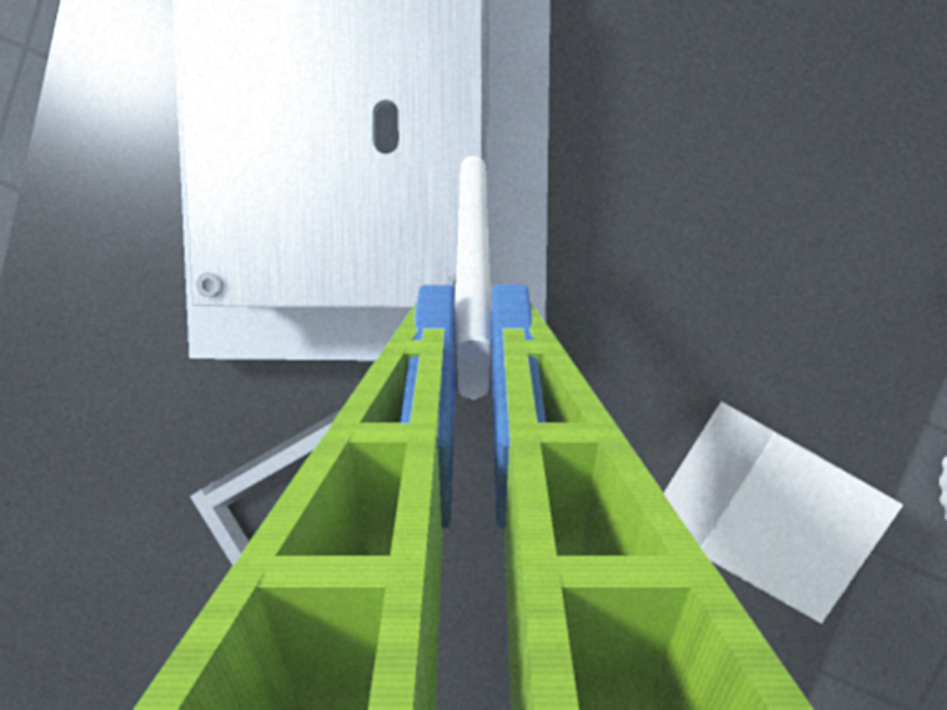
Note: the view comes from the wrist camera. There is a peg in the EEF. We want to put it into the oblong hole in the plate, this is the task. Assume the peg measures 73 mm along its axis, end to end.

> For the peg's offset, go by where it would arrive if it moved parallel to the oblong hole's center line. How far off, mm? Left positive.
-21.7 mm
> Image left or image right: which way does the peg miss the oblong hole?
Image right
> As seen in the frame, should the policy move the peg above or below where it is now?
Above
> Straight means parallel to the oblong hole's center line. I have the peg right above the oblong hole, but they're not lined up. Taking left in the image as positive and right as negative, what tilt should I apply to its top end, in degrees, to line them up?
3.6°
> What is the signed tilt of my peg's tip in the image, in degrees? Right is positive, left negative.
-3.6°
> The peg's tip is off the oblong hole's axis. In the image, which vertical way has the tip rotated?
Up
